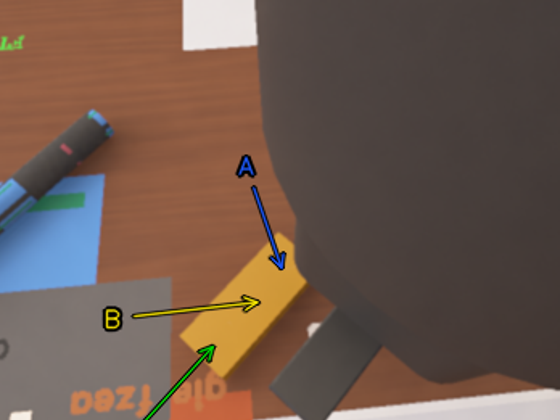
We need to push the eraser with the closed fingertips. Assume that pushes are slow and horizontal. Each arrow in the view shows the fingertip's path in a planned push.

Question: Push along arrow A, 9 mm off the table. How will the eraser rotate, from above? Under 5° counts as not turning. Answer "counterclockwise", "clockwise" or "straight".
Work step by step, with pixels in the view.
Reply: The push goes from (253, 187) to (281, 267).
In the view, it goes mostly down.
The center of mass is at (253, 303).
The push's line passes right of the center of mass.
Pushing down, right of the center of mass, turns it clockwise.
Answer: clockwise
